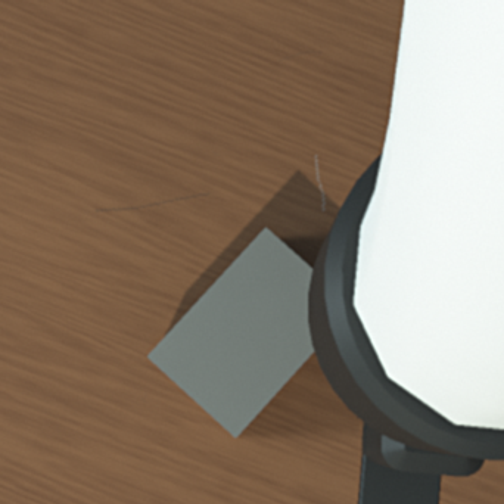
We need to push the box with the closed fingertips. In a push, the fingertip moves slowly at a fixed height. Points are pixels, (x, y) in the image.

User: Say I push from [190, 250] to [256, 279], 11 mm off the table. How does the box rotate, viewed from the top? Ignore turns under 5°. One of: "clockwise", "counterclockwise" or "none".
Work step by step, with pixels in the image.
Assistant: In the image, it goes mostly right.
The center of mass is at [250, 334].
The push's line passes above the center of mass.
Pushing right, above the center of mass, turns it clockwise.
Answer: clockwise
